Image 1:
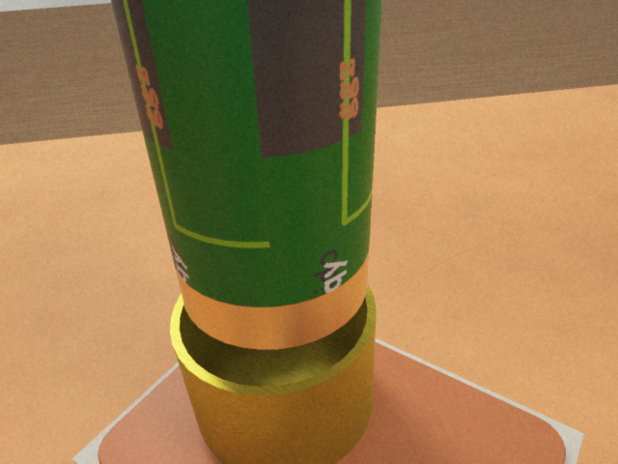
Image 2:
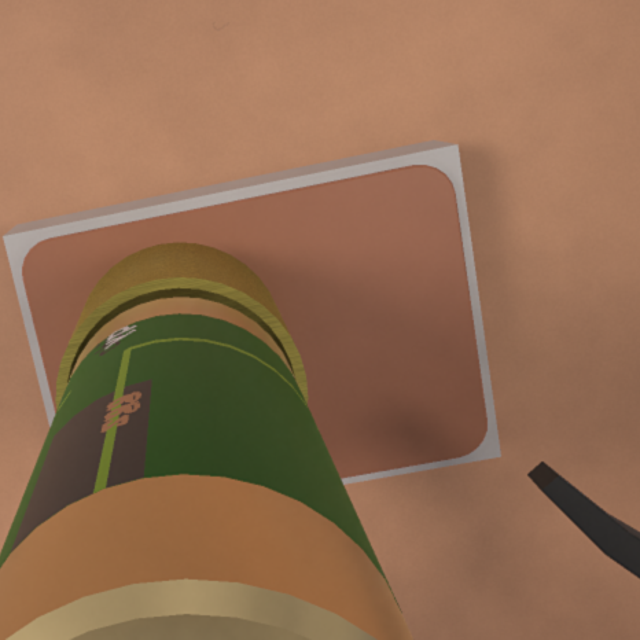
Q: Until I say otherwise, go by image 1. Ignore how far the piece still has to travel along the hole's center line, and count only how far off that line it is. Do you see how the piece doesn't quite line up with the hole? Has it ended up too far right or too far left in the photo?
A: It's ended up too far right.
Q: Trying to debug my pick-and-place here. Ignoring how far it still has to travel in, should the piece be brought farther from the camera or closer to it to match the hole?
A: Closer
